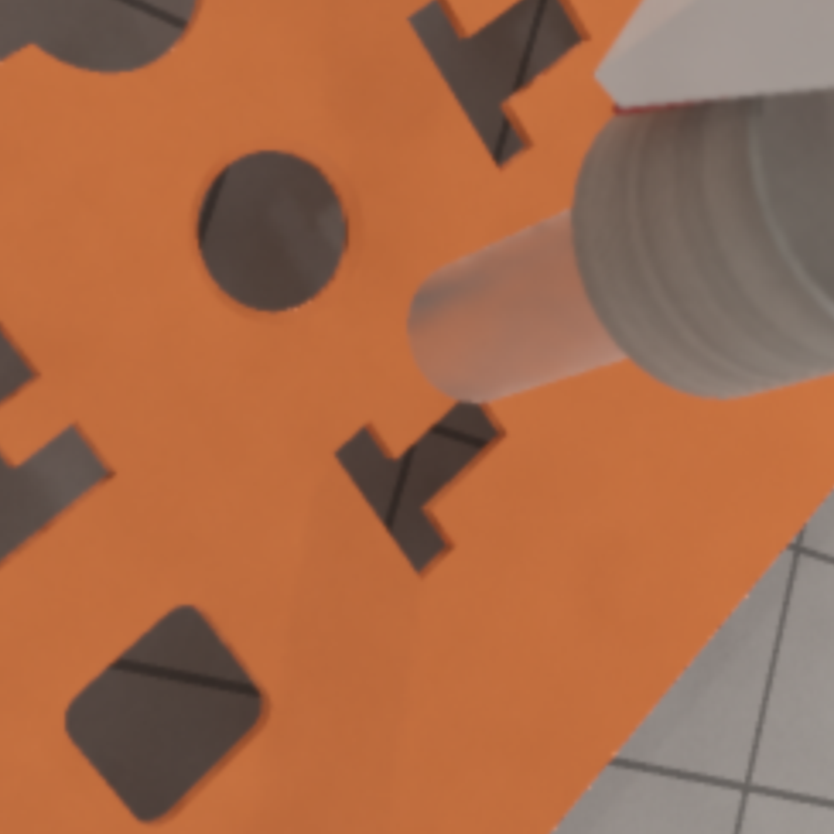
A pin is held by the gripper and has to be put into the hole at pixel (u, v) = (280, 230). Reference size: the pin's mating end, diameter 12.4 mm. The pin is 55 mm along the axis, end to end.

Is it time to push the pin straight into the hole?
Not yet. Swing the pin's rear end 10.1° toward the bottom of the picture and 3.9° further from the camera, pivoting on its tip. Shift the pin 10.0 mm toward the top of the picture and 9.9 mm nearer to the camera. Then slide it straight in.
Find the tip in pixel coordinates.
(473,331)
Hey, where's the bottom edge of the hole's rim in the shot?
(283,311)
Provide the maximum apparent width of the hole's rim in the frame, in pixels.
163
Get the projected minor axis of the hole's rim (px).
151
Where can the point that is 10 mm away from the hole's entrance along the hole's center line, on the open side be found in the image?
(335,223)
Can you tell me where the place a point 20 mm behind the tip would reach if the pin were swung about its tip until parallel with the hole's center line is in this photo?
(615,328)
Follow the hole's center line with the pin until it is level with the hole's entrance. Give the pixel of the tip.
(384,333)
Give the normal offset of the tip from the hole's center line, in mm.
14.1
